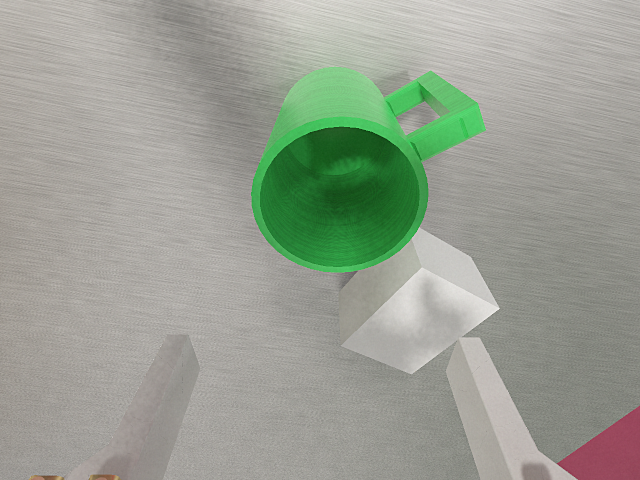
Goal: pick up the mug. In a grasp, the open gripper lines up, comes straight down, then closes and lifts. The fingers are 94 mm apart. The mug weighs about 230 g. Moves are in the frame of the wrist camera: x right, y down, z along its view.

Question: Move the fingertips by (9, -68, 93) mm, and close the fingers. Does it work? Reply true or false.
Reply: false

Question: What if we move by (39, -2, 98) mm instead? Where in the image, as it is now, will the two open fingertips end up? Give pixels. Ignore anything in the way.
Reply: (309, 299) and (452, 301)

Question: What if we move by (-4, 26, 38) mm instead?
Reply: (215, 380) and (411, 383)

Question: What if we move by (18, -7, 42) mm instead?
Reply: (263, 309) and (454, 311)

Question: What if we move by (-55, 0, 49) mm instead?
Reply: (121, 320) and (305, 322)

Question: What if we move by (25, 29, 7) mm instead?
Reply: (265, 422) and (508, 425)

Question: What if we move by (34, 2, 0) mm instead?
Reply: (286, 357) and (544, 360)

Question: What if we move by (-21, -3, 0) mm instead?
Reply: (137, 345) and (393, 348)

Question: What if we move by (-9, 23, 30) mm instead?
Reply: (200, 379) and (406, 382)
